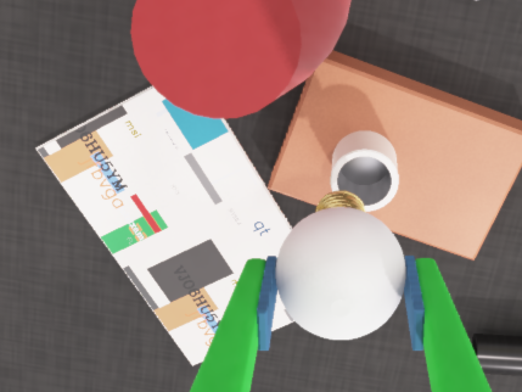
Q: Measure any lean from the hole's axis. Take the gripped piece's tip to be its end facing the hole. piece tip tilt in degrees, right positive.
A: -1.7

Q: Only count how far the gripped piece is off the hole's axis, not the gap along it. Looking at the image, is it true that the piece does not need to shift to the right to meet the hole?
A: No

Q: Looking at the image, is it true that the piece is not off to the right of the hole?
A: Yes

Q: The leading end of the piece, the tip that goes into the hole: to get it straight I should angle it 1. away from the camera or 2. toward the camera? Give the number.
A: 2

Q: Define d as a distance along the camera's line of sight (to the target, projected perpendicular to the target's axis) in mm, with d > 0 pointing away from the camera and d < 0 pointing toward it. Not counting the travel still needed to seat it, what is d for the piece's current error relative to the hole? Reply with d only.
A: 5.0

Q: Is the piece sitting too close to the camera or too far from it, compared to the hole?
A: Too far
